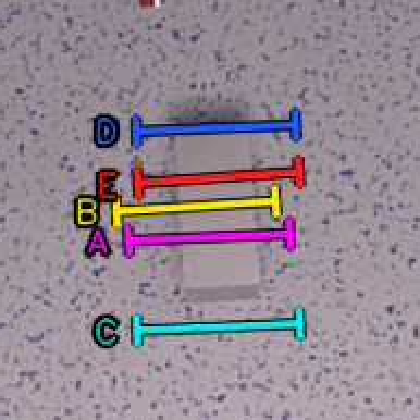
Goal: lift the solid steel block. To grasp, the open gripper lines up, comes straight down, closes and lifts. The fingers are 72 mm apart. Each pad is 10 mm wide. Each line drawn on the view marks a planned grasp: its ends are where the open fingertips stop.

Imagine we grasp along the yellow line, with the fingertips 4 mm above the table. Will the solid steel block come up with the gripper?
Yes.
